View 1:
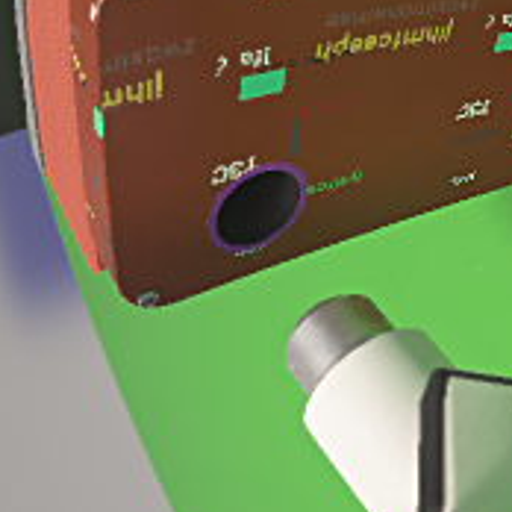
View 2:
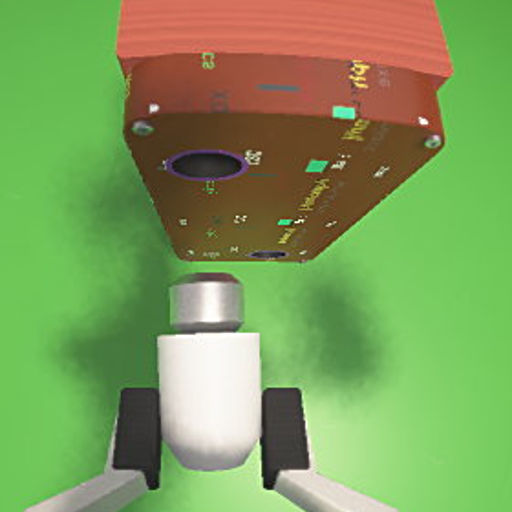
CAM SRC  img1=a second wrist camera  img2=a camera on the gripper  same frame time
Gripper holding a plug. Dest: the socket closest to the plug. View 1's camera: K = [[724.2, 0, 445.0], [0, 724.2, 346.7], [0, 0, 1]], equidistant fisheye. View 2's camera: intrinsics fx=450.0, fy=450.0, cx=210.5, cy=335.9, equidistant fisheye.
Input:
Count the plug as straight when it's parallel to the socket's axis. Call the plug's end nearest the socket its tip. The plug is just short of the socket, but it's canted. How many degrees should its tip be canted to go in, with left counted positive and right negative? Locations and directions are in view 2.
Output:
-2°
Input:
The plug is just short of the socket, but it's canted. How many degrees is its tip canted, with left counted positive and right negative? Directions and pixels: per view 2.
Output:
+2°
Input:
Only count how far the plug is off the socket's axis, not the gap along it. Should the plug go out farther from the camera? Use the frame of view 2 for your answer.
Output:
Yes
